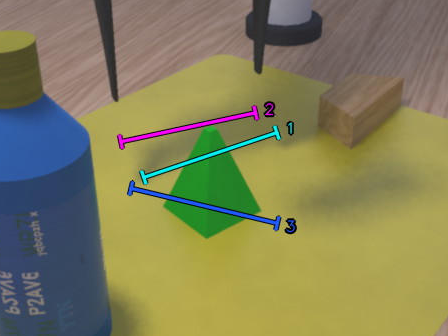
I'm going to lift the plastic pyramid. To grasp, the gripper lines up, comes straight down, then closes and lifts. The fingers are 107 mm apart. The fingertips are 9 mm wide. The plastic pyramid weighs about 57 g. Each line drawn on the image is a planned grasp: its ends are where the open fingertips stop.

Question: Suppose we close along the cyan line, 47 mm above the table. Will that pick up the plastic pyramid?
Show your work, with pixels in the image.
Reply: Open fingertips: (143, 177) and (276, 132)
Way in: clear.
The fingers overlap it by 18 mm from their tips.
Width at the pads: 19 mm
Once gripped, the pads press on it about 20° from head-on.
Weight: about 57 g
Center of mass: (211, 187), 3 mm horizontally from the middle of where it's gripped
The pads can hold that.
Answer: Yes.
